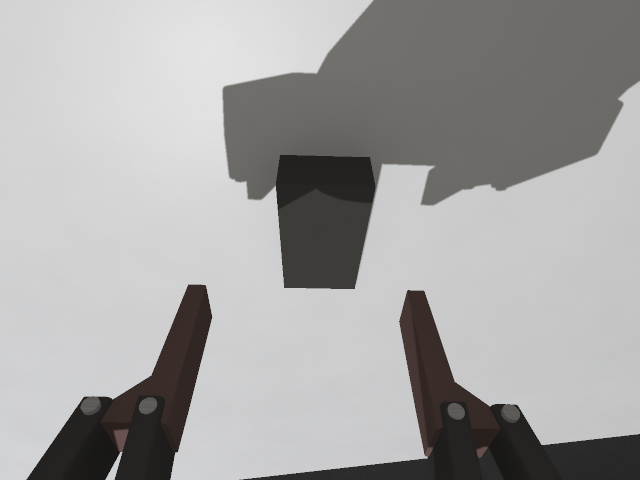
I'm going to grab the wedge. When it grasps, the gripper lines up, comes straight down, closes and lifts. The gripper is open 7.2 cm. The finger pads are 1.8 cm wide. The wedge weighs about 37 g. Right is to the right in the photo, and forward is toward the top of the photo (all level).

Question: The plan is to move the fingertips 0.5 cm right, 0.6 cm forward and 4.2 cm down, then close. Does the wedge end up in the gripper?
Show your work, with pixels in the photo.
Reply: Open fingertips: (237, 219) and (401, 224)
Their height above the table: 1.5 cm
Way in: clear.
The fingers overlap it by 0.5 cm from their tips.
Width at the pads: 3.8 cm
Once gripped, the pads press on it head-on.
Weight: about 37 g
Center of mass: (322, 221), 0.6 cm horizontally from the middle of where it's gripped
The pads can hold that.
Answer: Yes

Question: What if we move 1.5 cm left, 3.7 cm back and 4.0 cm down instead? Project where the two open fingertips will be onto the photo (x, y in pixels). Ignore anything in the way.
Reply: (208, 290) and (352, 293)

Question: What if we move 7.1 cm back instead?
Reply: (234, 400) and (384, 403)

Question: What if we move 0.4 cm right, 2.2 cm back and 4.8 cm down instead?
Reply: (244, 257) and (389, 261)

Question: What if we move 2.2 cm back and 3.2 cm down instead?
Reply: (231, 280) and (386, 284)

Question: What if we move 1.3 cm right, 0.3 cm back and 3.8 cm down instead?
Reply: (255, 240) and (417, 245)

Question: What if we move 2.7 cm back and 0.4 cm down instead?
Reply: (222, 336) and (393, 340)

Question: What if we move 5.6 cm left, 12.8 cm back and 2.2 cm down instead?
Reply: (161, 414) and (280, 416)

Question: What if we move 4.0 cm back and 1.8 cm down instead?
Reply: (231, 329) and (386, 333)
